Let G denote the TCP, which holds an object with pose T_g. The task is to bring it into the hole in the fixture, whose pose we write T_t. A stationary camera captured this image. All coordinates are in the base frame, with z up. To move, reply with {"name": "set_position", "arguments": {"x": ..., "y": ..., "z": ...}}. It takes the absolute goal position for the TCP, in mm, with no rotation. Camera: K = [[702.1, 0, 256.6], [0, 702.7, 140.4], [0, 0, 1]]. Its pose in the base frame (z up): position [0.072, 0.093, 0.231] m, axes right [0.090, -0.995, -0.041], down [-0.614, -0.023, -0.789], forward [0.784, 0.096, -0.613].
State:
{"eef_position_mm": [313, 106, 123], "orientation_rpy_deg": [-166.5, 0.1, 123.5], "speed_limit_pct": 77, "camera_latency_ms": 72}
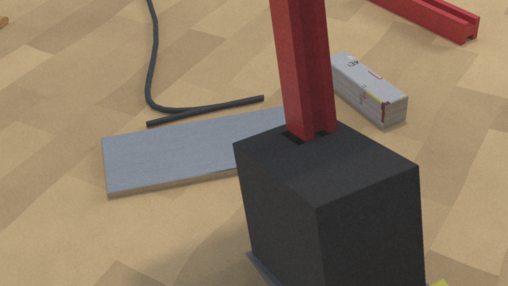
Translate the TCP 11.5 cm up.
{"name": "set_position", "arguments": {"x": 313, "y": 106, "z": 238}}
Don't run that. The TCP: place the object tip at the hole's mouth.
{"name": "set_position", "arguments": {"x": 311, "y": 109, "z": 123}}
